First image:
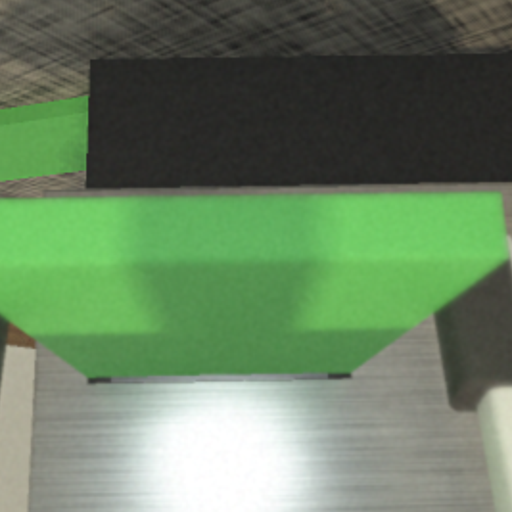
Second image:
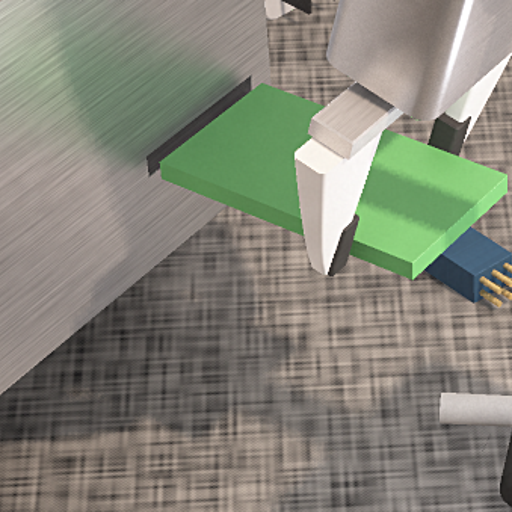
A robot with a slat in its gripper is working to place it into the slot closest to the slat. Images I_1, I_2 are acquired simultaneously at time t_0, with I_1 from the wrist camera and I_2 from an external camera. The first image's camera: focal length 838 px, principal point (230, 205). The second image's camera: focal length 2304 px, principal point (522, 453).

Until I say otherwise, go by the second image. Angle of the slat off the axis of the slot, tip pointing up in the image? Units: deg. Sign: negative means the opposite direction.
0
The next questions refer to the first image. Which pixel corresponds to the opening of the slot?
(219, 362)
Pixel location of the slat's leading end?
(219, 359)
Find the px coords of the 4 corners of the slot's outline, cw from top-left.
(88, 346), (349, 341), (351, 377), (87, 383)
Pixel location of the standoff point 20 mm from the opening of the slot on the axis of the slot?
(219, 345)
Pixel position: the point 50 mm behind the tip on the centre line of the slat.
(221, 302)
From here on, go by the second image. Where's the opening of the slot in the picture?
(201, 125)
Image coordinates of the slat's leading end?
(212, 129)
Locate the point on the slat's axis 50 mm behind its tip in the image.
(362, 188)
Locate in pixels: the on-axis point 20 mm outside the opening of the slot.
(260, 147)
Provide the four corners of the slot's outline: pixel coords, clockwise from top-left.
(146, 156), (250, 75), (252, 95), (149, 176)
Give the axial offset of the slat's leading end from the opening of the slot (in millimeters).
3.8 mm
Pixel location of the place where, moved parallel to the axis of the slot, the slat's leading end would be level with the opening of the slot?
(201, 125)
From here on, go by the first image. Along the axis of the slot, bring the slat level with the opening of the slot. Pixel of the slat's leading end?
(219, 361)
